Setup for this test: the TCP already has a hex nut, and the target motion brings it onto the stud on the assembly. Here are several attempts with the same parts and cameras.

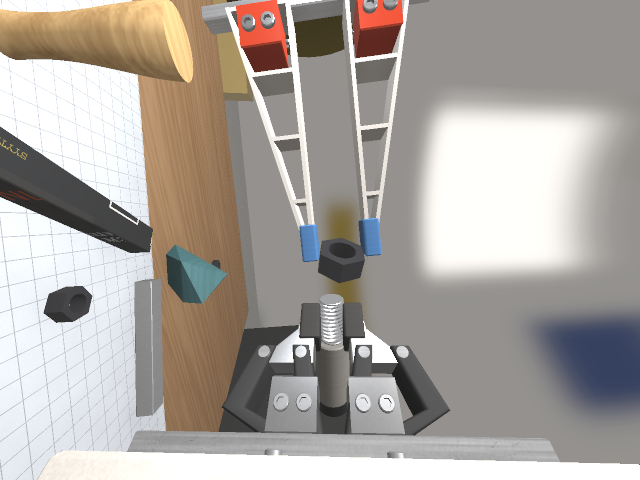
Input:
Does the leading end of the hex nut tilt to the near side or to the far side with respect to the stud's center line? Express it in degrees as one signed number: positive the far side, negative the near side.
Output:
19

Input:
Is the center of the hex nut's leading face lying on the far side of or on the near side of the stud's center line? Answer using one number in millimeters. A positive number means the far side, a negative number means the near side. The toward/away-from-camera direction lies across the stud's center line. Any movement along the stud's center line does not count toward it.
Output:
1.9
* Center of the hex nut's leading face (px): [338, 268]

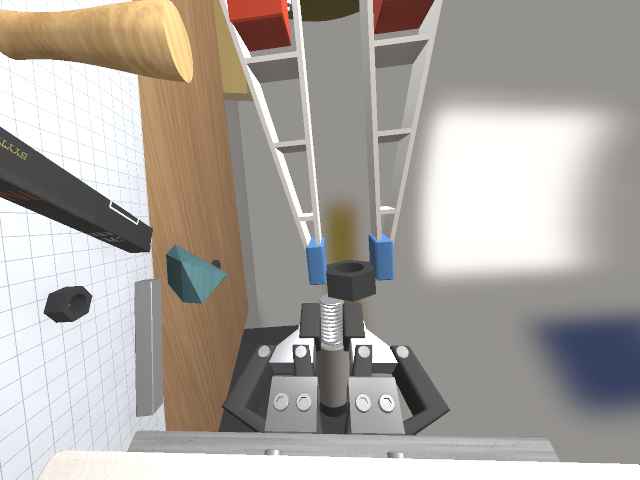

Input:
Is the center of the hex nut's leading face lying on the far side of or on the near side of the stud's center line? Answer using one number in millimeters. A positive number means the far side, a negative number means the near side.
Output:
-9.6
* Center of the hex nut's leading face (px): [350, 290]

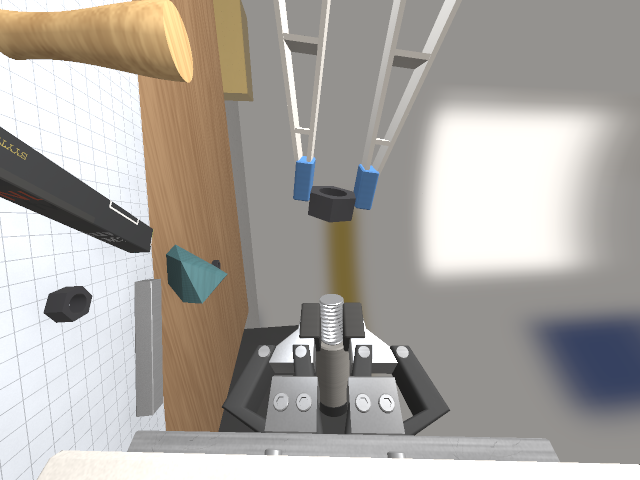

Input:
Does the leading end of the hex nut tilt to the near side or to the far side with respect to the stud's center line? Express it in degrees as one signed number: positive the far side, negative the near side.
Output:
14

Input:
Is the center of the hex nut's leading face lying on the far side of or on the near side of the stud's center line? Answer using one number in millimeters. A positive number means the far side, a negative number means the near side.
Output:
4.0
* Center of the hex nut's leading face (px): [329, 213]
